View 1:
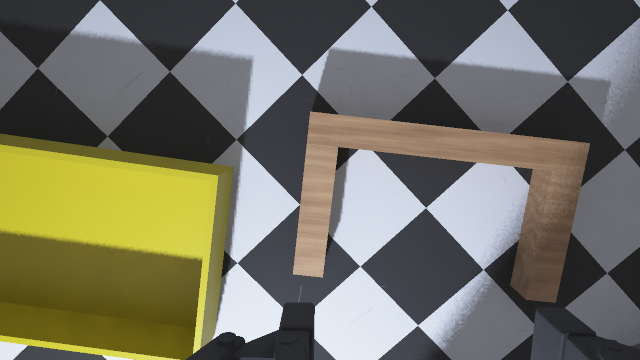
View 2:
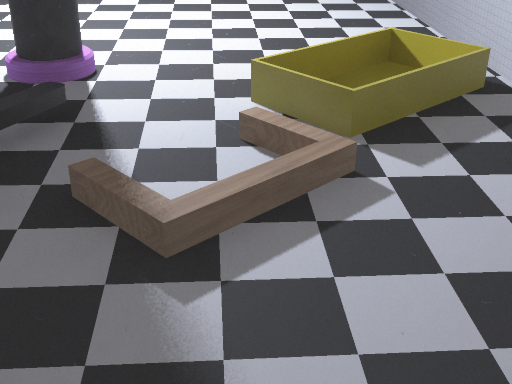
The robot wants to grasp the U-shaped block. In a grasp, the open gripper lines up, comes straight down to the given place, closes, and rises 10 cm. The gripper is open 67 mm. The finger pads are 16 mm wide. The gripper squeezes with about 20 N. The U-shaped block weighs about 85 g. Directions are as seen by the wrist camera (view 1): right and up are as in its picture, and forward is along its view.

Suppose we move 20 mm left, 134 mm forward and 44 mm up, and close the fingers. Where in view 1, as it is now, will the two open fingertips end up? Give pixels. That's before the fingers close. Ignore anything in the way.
(286, 184) and (391, 186)

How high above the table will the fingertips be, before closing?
10 mm

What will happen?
It's held firmly, and lifts cleanly.
